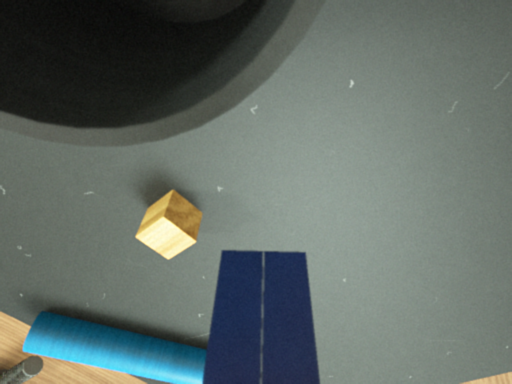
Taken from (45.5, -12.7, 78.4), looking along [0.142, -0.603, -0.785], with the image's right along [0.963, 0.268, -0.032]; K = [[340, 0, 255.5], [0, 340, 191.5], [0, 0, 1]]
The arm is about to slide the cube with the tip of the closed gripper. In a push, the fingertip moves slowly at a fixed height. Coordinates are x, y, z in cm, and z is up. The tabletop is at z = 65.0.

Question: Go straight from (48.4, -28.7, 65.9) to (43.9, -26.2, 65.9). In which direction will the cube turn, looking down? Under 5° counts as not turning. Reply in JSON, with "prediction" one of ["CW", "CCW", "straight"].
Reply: {"prediction": "CW"}
